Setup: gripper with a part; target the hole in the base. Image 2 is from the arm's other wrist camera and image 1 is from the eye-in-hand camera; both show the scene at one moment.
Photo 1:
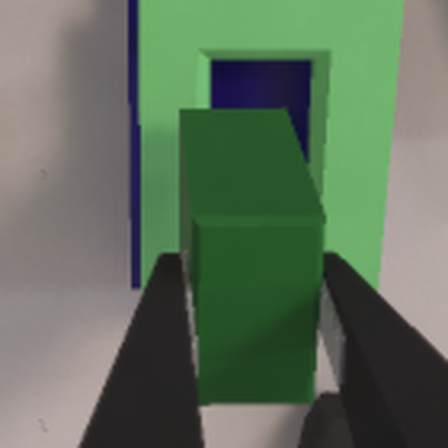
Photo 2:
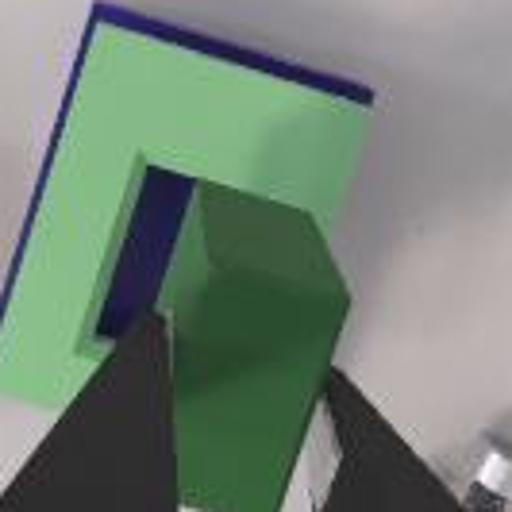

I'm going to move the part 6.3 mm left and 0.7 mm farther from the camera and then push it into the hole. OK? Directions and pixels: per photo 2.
Yes. It's already straight, so go ahead.
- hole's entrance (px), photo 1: (261, 144)
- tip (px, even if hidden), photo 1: (230, 187)
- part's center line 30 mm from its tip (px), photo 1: (248, 279)
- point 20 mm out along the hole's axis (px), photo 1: (275, 194)
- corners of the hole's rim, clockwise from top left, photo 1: (211, 63), (317, 62), (308, 220), (208, 221)
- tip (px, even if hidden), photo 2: (223, 284)
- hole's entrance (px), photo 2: (175, 273)
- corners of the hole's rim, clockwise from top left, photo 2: (147, 166), (260, 201), (202, 378), (90, 344)
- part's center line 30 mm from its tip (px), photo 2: (235, 364)
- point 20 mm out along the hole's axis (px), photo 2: (175, 318)
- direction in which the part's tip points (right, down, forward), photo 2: [-0.03, -0.10, 0.99]
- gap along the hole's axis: 10.0 mm
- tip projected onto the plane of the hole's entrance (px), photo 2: (220, 264)
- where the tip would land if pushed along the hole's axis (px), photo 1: (225, 163)

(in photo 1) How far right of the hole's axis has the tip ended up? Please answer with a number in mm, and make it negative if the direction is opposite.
-6.1
